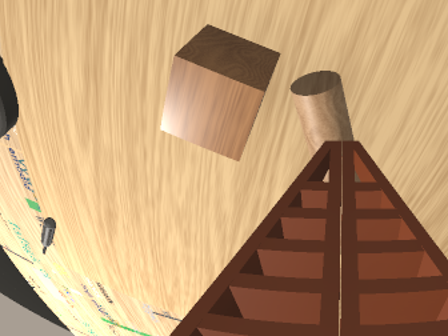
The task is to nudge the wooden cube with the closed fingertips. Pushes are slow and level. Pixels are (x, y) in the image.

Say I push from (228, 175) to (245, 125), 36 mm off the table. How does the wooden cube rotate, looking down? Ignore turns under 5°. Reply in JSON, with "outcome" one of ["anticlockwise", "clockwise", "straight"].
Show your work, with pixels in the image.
In the image, it goes mostly up.
The center of mass is at (221, 90). Projected to the push's height, it's at (212, 104).
The push's line passes right of the center of mass.
Pushing up, right of the center of mass, turns it counterclockwise.
Answer: {"outcome": "anticlockwise"}
